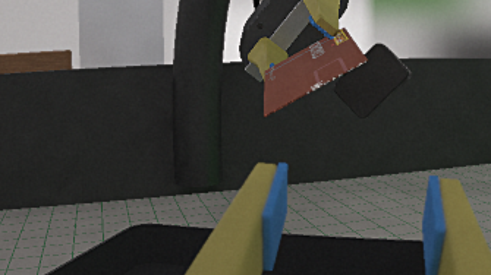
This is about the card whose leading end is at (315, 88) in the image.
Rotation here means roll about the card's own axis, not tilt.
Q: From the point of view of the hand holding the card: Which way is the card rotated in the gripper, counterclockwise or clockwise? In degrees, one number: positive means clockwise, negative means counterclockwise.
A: -22
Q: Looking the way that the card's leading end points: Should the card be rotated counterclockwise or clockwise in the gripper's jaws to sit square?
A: clockwise
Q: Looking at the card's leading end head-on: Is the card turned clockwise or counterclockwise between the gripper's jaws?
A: clockwise
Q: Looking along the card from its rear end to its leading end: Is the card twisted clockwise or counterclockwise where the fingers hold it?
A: counterclockwise
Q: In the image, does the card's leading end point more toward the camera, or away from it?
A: toward
